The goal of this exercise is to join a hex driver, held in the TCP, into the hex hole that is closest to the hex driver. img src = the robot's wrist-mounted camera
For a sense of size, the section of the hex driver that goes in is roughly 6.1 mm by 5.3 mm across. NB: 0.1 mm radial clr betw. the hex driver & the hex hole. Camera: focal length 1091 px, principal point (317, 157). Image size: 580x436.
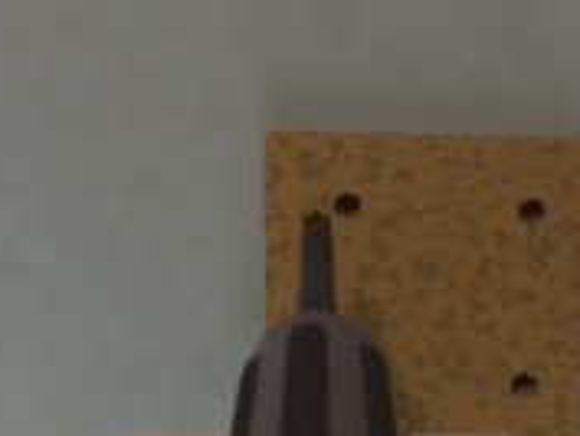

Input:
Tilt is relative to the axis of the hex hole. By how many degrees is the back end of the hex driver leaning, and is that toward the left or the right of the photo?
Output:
5°, toward the right.
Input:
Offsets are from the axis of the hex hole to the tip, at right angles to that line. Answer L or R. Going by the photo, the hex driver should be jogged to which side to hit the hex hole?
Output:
R
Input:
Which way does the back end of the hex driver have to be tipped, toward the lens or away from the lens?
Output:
Away from the lens
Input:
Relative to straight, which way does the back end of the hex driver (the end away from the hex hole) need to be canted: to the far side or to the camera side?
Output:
Far side
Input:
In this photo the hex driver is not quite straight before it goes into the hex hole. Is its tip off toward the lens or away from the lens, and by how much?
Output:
Away from the lens, 5°
